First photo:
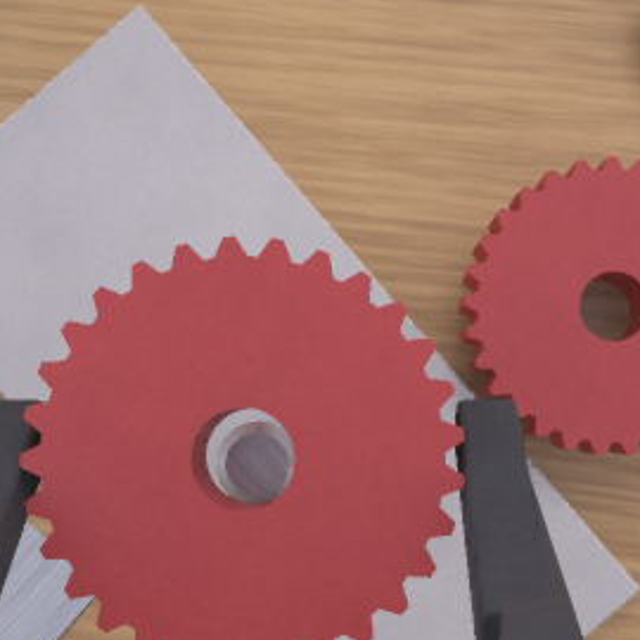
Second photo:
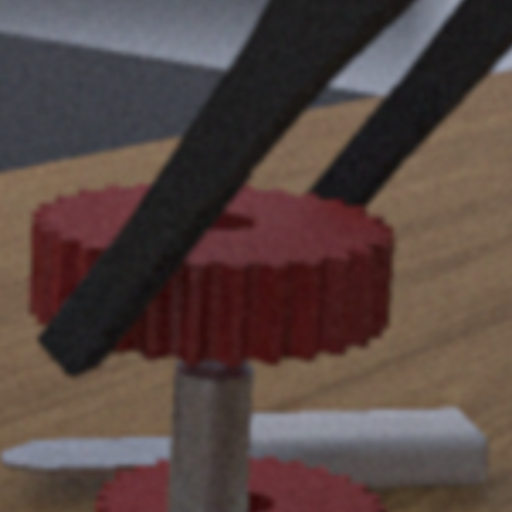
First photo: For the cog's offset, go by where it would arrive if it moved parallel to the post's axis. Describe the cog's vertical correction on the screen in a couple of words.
Move it down
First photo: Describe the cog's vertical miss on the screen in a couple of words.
Too far up
